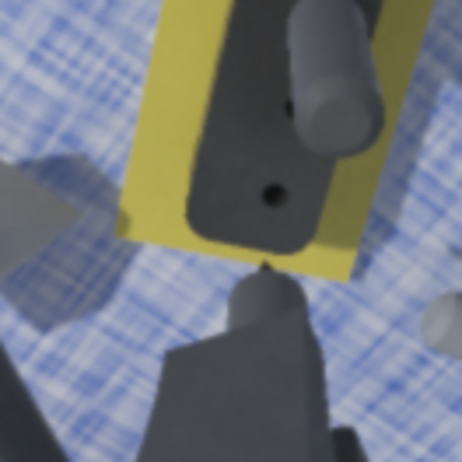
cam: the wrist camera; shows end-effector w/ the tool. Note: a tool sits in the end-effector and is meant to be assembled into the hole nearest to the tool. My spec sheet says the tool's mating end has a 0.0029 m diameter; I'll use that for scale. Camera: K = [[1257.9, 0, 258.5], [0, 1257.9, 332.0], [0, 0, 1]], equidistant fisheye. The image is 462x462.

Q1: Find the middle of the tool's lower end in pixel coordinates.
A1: [265, 260]
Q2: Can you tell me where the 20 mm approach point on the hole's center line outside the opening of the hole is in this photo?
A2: [276, 256]
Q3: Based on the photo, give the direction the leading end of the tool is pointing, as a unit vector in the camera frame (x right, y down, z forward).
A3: [-0.02, -0.46, 0.89]
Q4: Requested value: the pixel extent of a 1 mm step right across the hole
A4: 6.2
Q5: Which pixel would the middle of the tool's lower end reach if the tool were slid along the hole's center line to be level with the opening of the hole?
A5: [264, 199]
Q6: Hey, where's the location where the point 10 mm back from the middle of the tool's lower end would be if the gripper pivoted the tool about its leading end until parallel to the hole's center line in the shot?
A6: [265, 295]
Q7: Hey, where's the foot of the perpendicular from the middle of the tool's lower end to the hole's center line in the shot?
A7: [276, 256]
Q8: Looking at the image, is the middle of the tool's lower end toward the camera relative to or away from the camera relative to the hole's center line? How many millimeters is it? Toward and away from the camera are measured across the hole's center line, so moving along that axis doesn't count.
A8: away, 0.7 mm
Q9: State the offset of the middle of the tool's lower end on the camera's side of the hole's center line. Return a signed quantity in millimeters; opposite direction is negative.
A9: -0.7
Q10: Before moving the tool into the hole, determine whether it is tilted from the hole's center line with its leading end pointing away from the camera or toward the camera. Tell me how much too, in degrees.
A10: away, 5 degrees
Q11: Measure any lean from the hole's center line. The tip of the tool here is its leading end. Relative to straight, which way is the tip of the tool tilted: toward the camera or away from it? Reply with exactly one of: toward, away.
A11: away
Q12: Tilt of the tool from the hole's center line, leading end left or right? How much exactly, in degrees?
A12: left, 1 degree
